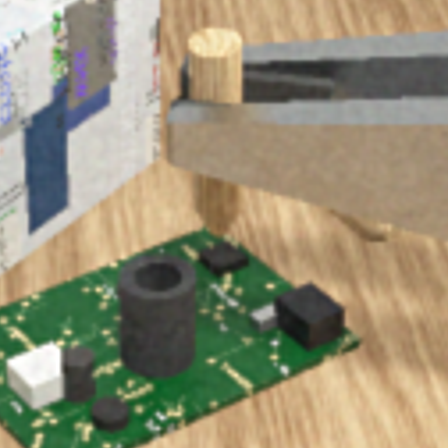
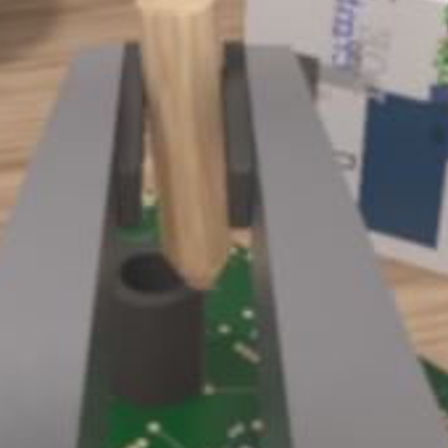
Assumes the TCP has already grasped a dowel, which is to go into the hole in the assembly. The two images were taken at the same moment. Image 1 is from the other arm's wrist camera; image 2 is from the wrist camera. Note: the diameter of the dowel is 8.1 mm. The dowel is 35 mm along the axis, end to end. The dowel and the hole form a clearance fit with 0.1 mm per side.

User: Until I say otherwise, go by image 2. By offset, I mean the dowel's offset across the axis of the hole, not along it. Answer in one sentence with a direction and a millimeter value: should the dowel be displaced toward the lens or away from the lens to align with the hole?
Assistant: It should be displaced 10 mm away from the lens.
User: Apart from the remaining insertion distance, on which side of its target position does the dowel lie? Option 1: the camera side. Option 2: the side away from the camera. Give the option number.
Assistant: 1
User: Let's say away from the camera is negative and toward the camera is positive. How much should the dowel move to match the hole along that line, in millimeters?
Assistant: -10 mm
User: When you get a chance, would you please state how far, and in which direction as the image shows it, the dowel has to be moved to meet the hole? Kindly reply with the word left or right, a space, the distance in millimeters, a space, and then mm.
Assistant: left 6 mm
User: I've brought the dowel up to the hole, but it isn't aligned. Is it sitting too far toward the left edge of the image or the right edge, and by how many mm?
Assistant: The right edge, 6 mm
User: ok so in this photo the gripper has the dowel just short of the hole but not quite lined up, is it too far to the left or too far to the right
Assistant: too far to the right
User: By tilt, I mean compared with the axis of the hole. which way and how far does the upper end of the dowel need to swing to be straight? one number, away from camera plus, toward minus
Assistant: -2°
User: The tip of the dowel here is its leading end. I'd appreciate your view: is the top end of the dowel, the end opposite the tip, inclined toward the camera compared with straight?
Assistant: No
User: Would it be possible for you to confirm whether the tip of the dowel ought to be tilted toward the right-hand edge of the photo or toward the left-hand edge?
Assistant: It ought to be tilted toward the left-hand edge.
